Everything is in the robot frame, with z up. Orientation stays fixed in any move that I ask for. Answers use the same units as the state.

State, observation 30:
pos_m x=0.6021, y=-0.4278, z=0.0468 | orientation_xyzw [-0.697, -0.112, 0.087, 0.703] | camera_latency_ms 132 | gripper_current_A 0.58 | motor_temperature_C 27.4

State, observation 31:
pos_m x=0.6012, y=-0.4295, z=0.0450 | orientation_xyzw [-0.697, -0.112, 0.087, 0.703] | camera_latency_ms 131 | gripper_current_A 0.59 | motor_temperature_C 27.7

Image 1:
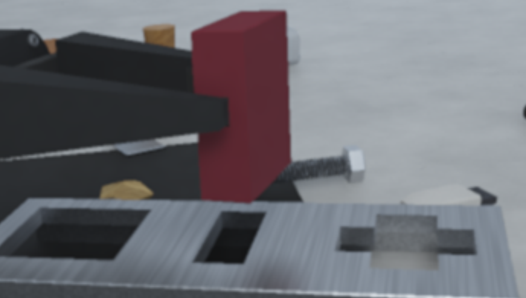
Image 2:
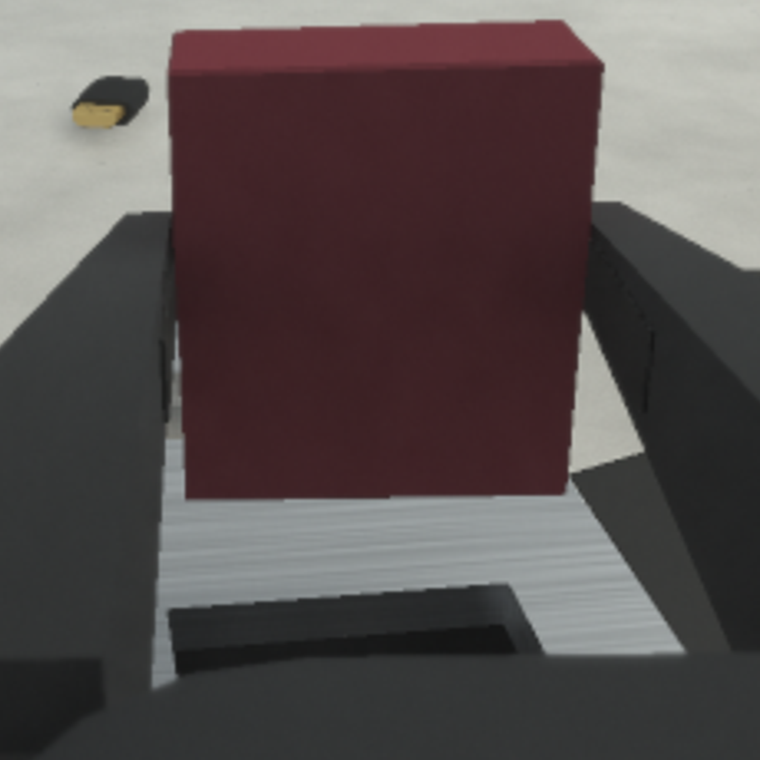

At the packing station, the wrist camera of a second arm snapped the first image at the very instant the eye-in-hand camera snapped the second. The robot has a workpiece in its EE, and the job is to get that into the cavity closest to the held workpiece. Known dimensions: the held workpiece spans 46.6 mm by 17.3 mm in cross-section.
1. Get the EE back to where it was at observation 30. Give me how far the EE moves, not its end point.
x=0.0009, y=0.0017, z=0.0018
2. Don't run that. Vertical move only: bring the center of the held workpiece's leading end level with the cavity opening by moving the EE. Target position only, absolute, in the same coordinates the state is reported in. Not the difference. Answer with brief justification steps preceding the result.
Now at x=0.6012, y=-0.4295, z=0.0450
Move by x=0.0000, y=0.0000, z=-0.0220
x: 0.6012 + 0.0000 = 0.6012
y: -0.4295 + 0.0000 = -0.4295
z: 0.0450 - 0.0220 = 0.0230
Answer: x=0.6012, y=-0.4295, z=0.0230
